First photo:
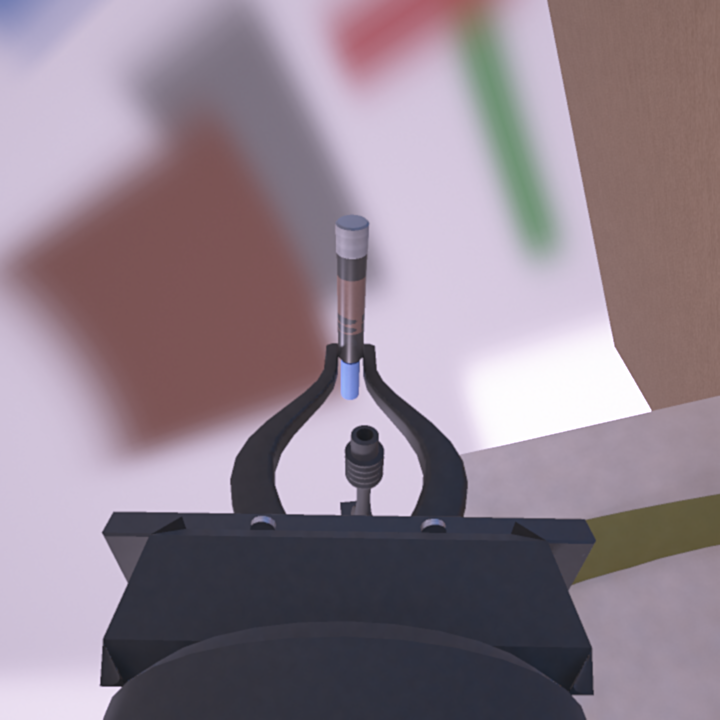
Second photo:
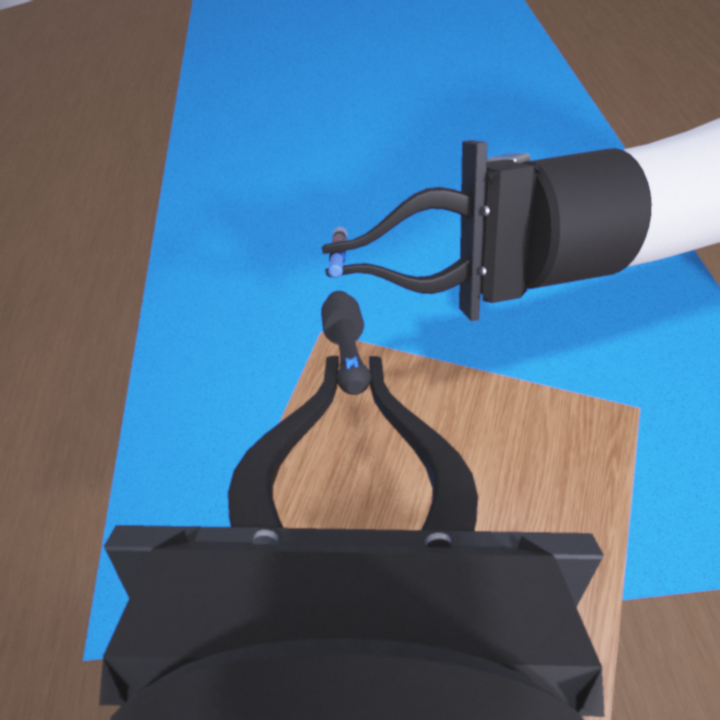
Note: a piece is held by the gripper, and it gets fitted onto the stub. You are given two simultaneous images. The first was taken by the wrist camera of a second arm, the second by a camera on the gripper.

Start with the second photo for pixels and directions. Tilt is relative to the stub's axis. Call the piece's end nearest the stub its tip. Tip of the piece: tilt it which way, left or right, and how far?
7° to the right
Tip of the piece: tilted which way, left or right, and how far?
7° to the left
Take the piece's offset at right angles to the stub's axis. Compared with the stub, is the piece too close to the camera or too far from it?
Too far
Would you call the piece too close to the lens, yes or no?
No
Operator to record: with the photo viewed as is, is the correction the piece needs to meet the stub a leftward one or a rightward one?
Leftward
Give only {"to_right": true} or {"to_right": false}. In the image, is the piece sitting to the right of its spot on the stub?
{"to_right": true}
